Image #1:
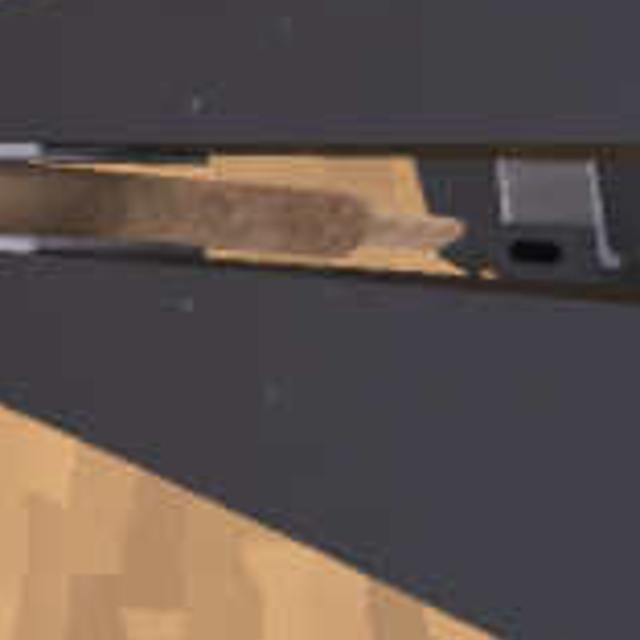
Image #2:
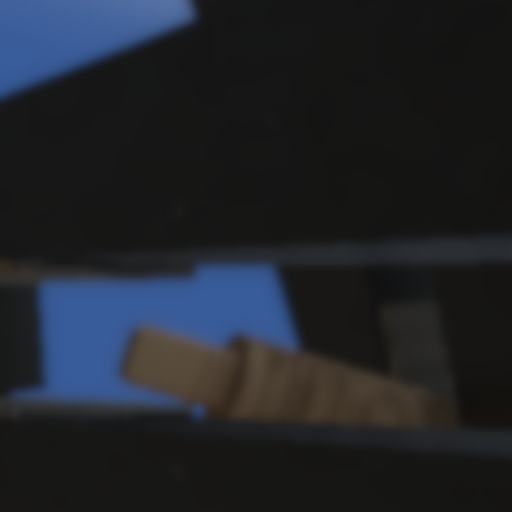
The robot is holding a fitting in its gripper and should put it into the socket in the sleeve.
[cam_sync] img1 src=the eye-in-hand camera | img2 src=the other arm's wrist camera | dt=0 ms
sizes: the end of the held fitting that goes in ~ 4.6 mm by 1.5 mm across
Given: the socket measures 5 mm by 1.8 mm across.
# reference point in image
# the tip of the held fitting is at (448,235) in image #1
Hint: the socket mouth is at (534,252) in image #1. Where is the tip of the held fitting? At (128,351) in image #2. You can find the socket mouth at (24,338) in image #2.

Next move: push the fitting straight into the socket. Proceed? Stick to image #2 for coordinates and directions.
No. Swing the fitting's tail end 14.6 degrees up in the image and 3.2 degrees farther from the camera, pivoting on its tip. Turn it 19.6 degrees clockwise, as seen from its tail end. Shift the fitting 1.0 mm up in the image and 1.1 mm farther from the camera. Then push it straight in.
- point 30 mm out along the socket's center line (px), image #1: (244,239)
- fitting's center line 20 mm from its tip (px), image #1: (208,214)
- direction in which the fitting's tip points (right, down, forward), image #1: [0.95, 0.08, 0.30]
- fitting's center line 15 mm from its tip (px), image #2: (287,400)
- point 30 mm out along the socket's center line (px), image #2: (338,337)
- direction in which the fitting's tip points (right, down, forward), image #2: [-0.87, -0.25, -0.42]
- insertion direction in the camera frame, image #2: [-0.87, 0.00, -0.49]
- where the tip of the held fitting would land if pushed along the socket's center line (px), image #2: (33,352)
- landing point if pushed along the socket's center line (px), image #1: (523,238)
